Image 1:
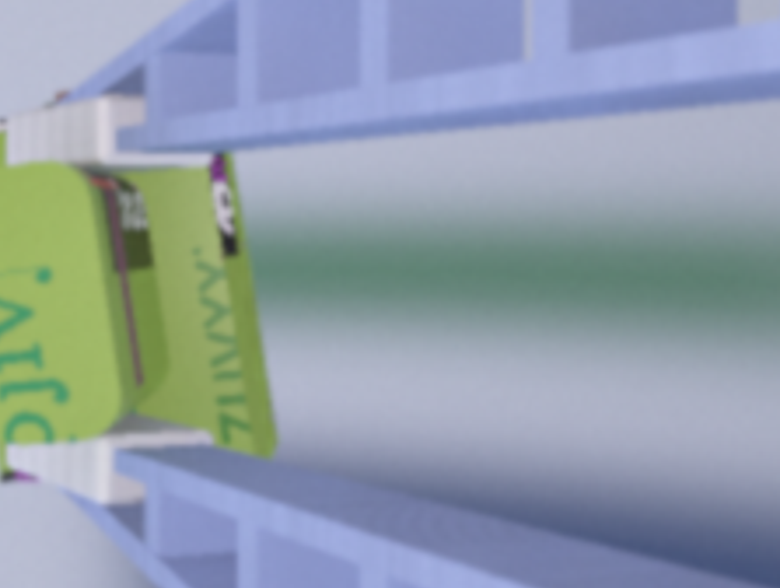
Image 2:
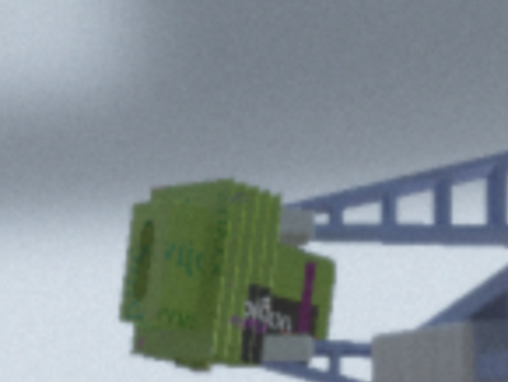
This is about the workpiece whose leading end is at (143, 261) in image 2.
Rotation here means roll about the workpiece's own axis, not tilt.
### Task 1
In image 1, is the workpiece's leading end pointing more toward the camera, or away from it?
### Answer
Away

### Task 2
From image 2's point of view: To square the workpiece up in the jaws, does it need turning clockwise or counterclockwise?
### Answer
Counterclockwise

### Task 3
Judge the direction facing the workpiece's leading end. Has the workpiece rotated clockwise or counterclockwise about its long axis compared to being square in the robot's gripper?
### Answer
Clockwise

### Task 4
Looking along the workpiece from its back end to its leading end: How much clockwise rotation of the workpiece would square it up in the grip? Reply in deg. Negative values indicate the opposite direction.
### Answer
+9
